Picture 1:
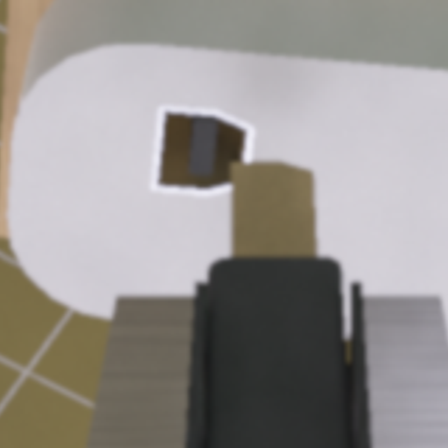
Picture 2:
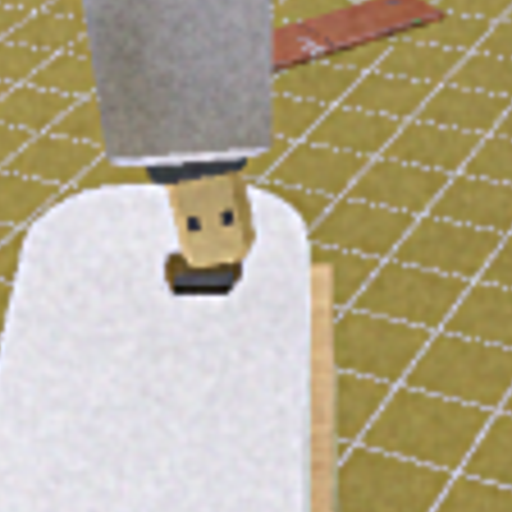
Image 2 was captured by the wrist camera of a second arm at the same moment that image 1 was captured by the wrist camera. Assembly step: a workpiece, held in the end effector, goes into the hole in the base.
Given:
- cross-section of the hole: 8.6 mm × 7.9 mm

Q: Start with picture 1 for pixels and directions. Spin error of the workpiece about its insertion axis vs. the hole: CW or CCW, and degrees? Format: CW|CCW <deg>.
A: CCW 6

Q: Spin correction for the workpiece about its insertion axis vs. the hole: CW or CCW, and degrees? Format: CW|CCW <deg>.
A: CW 6

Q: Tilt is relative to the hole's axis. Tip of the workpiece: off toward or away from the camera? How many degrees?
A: Toward, 7°

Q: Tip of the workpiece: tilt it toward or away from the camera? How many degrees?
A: Away, 7°

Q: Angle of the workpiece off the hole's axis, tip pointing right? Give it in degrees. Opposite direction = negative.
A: -1

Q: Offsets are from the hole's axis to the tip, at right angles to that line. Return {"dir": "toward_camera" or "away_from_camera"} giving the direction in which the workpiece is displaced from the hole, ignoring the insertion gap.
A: {"dir": "toward_camera"}

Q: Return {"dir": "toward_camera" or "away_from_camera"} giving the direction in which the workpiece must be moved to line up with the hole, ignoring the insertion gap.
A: {"dir": "away_from_camera"}

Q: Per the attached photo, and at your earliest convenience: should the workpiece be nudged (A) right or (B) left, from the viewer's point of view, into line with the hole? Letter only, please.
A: B

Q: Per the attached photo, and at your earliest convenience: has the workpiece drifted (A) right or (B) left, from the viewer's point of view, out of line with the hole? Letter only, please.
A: A
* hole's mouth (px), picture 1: [202, 152]
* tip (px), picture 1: [272, 192]
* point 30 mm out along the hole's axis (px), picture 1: [189, 381]
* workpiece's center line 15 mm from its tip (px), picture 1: [275, 323]
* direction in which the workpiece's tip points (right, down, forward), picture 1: [-0.02, -0.53, 0.85]
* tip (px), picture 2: [218, 244]
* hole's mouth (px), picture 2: [203, 273]
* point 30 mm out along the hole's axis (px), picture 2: [184, 34]
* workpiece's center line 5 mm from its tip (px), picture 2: [210, 205]
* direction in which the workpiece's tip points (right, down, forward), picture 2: [0.20, 0.84, 0.51]
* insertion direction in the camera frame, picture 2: [0.08, 0.86, 0.50]
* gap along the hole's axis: 8 mm
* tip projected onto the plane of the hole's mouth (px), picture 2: [223, 308]
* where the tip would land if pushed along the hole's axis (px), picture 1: [272, 136]

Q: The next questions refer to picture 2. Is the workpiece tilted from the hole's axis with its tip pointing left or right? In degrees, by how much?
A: 7 degrees right
